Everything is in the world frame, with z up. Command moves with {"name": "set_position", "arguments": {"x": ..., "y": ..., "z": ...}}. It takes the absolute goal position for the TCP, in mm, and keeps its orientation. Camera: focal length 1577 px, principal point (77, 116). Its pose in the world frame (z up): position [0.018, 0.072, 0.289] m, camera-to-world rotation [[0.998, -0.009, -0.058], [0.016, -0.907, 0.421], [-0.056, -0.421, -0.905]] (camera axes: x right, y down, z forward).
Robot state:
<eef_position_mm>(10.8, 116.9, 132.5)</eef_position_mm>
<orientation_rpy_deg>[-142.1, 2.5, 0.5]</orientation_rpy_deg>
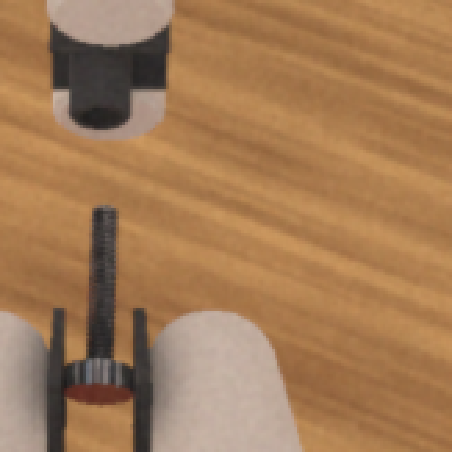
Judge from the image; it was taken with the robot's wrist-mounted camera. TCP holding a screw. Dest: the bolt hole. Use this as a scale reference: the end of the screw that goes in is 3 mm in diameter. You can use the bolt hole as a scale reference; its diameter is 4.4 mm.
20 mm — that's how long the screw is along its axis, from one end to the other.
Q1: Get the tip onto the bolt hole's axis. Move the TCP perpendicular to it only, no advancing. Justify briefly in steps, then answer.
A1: Now at (10.8, 116.9, 132.5)
Move by (-0.7, -0.1, -2.2)
x: 10.8 - 0.7 = 10.1
y: 116.9 - 0.1 = 116.8
z: 132.5 - 2.2 = 130.3
So: {"name": "set_position", "arguments": {"x": 10.1, "y": 116.8, "z": 130.3}}
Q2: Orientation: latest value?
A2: [-142.1, 2.5, 0.5]
